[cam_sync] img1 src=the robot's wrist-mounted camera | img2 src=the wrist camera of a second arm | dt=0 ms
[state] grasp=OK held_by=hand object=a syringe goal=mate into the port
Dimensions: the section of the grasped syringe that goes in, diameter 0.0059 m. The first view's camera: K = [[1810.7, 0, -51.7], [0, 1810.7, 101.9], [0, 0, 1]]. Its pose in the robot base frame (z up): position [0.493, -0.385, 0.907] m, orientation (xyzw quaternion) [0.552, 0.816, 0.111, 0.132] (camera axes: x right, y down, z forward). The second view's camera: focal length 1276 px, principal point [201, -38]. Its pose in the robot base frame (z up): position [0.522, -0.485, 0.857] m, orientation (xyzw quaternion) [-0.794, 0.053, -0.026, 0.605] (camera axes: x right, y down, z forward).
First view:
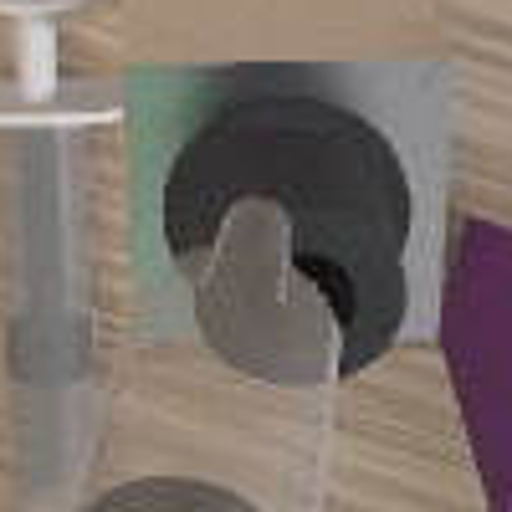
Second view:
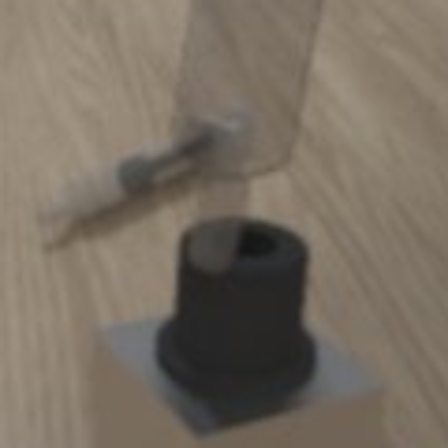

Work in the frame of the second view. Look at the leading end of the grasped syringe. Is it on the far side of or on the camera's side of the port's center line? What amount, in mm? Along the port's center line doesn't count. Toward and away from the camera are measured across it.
6 mm to the camera's side
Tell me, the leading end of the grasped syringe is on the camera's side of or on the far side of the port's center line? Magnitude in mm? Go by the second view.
6 mm to the camera's side
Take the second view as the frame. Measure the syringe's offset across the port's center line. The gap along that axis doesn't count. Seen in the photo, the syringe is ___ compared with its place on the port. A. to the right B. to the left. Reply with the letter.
B
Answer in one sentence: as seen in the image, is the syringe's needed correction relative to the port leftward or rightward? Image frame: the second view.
Its needed correction is rightward.
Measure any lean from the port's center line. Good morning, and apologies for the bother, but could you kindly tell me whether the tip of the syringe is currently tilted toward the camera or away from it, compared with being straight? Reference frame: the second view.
Away
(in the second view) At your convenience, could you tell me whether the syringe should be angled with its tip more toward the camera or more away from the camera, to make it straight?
Toward
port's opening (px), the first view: [300, 301]
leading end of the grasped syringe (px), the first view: [257, 227]
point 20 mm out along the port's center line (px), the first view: [329, 467]
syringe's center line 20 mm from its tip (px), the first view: [223, 382]
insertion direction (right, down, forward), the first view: [0.09, -0.42, 0.90]
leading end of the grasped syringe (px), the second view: [211, 259]
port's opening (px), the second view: [244, 242]
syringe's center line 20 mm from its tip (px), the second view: [238, 100]
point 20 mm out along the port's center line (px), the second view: [256, 78]
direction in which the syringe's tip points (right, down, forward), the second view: [-0.14, 0.92, 0.35]
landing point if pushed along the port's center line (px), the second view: [210, 264]
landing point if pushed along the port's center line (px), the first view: [256, 223]
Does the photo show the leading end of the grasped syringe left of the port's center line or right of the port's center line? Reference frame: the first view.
left
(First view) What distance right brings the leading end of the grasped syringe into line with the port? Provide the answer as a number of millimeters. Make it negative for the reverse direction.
2
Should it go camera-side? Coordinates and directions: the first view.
No.
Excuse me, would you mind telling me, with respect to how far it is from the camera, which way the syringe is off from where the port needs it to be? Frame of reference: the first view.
Too near the camera
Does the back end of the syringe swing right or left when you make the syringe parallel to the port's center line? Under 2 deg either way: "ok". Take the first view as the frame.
right
